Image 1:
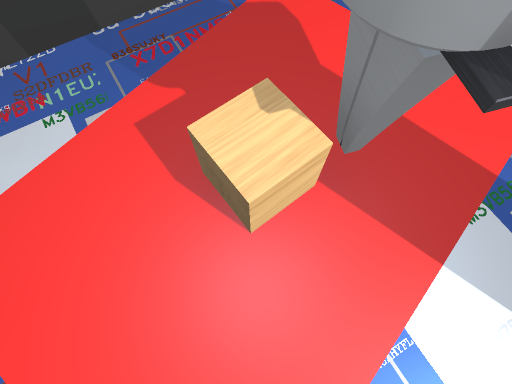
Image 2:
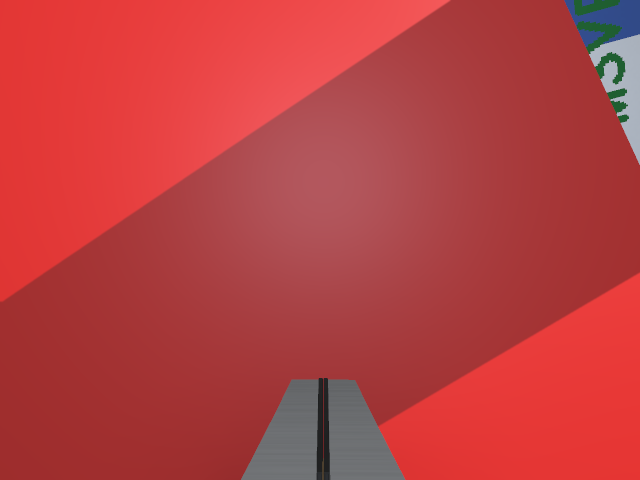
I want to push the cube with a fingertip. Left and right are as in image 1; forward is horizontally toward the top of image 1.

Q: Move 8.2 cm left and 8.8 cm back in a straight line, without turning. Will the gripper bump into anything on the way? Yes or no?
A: Yes
